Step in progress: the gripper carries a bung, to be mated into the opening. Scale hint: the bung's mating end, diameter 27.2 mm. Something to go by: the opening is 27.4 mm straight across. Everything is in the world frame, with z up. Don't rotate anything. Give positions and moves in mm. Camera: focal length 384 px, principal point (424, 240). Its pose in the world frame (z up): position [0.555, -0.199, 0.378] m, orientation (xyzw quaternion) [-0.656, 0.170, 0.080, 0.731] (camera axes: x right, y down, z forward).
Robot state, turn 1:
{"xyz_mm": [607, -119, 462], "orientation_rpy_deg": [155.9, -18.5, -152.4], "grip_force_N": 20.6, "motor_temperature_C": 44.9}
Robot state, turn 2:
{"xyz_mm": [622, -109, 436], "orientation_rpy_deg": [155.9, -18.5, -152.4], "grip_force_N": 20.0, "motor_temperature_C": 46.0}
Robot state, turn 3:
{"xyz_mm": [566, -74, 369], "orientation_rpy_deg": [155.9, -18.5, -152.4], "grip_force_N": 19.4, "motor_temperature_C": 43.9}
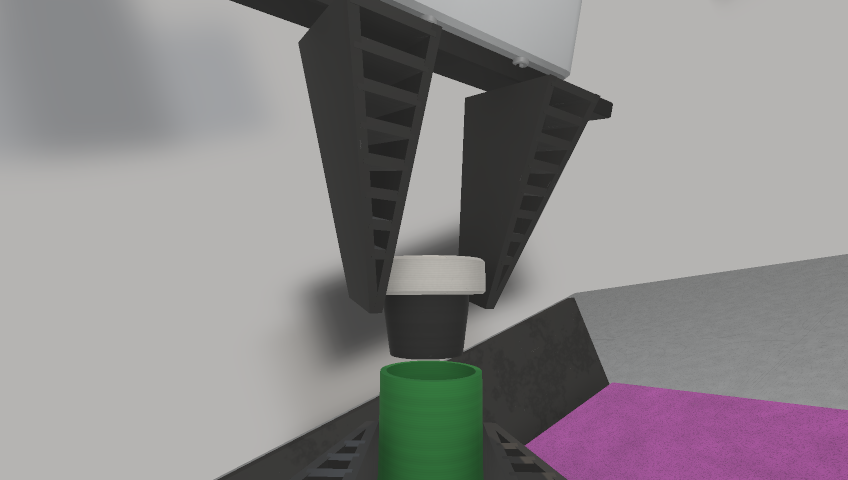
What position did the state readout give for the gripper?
[566, -74, 369]
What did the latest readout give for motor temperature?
43.9 C
